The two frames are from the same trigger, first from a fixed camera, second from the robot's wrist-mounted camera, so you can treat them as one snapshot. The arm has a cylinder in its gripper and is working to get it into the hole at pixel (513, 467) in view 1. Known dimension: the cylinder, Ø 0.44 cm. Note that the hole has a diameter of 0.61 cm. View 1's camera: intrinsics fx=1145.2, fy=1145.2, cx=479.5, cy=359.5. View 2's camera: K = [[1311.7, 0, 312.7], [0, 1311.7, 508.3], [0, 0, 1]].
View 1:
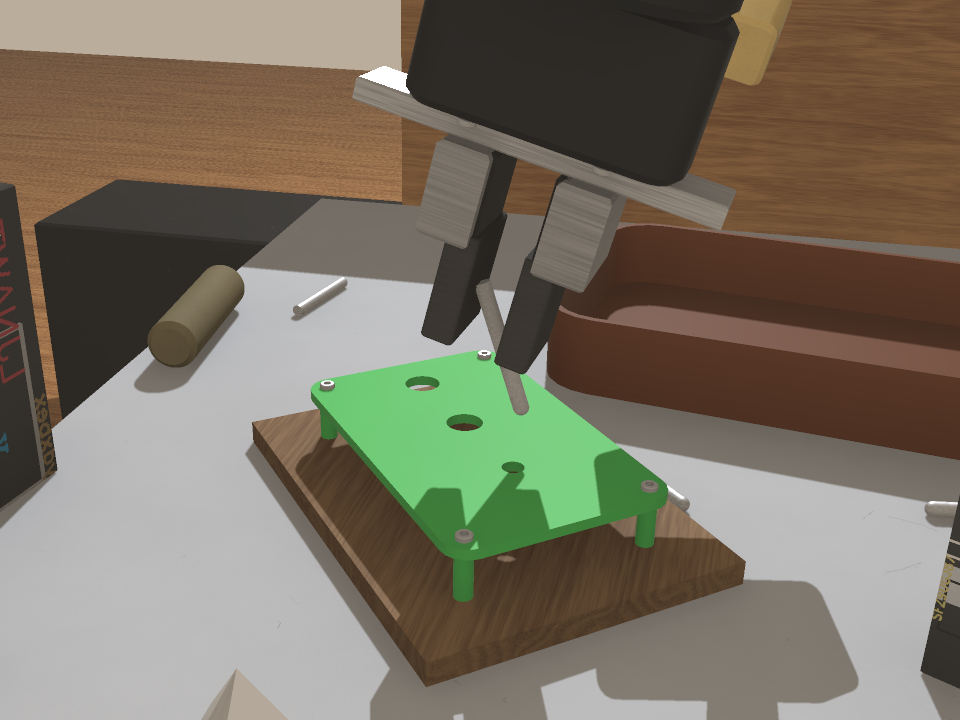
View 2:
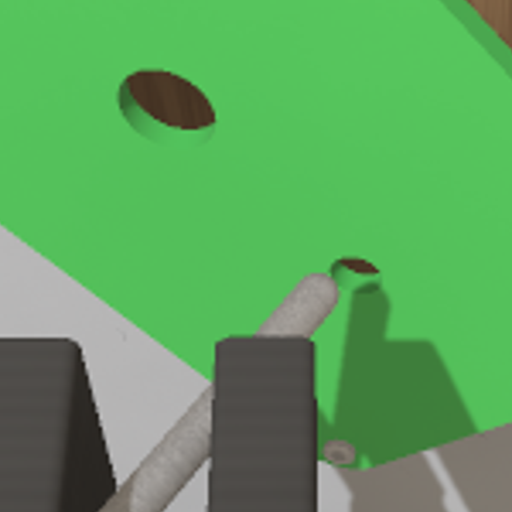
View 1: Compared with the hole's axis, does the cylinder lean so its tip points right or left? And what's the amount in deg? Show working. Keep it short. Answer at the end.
Tip at (523, 414)
30 mm back along its center line: (491, 311)
If it were straight, that would be at (527, 310)
The difference has a component of 36.7 px left
At about 3.86 px/mm, that's 36.7 / 3.86 = 9.5 mm
Its rear end leans asin(9.5 / 30) = 18° that way, so its tip points right
Final answer: 18° right
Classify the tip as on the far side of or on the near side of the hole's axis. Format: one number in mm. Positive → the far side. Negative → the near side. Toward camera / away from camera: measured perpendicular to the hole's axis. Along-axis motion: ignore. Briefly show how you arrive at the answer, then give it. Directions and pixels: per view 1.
View 1: tip at (523, 414), hole at (513, 467)
View 2: tip at (329, 281), hole at (356, 276)
Let g be the gap along the axis, d the offset away from view 1's camera, and s the offset to the right in view 1
s ≈ 2.2 mm
In view 1 it looks 14.2 mm out along the axis: 0.87 g + 0.49 d = 14.2
In view 2 it looks 1.3 mm out along the axis: 0.77 g - 0.57 d - 0.26 s = 1.3
Solving: g = 10.3 mm, d = 10.7 mm
Final answer: 10.7
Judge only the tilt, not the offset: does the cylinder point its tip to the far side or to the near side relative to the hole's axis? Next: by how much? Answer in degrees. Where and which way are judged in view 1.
6° to the near side
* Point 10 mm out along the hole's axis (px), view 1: (514, 433)
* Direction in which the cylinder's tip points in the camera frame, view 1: [0.29, 0.91, 0.28]
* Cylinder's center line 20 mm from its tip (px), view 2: (213, 415)
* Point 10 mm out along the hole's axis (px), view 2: (335, 345)
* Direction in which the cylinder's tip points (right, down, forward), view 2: [0.55, -0.71, 0.43]
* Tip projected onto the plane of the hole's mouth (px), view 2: (352, 207)
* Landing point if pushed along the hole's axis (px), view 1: (521, 448)
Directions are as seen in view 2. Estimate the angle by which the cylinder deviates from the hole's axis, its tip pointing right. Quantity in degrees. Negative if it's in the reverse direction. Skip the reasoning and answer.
19
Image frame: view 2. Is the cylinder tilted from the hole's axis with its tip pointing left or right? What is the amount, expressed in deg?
19° right
